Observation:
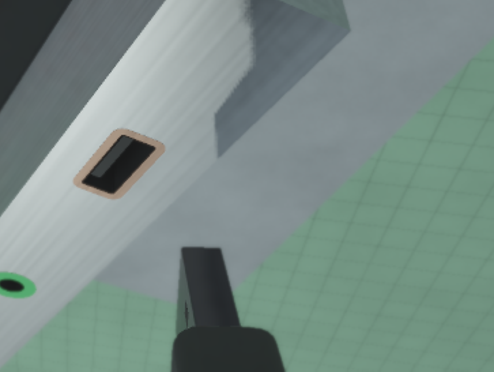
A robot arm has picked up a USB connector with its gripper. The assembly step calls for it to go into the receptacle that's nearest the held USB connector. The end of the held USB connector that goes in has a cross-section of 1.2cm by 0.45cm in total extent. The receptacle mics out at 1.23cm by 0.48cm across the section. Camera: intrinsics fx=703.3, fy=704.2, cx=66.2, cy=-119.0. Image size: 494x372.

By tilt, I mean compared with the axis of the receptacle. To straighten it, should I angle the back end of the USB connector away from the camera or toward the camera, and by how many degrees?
Away from the camera, 18 degrees
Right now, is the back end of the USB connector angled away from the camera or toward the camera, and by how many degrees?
Toward the camera, 18 degrees
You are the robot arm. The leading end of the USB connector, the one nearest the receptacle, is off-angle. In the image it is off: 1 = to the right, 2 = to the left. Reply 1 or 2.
2
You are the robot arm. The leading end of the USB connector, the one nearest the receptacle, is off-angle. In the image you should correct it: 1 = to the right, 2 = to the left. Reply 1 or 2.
1
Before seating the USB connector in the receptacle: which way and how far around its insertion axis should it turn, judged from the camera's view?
clockwise 24°
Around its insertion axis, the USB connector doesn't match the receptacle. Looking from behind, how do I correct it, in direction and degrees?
Clockwise by 24°
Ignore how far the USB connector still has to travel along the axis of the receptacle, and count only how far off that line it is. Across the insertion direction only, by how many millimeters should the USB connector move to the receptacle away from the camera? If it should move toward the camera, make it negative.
-3 mm
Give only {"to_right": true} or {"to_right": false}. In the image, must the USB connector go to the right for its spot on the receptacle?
{"to_right": false}
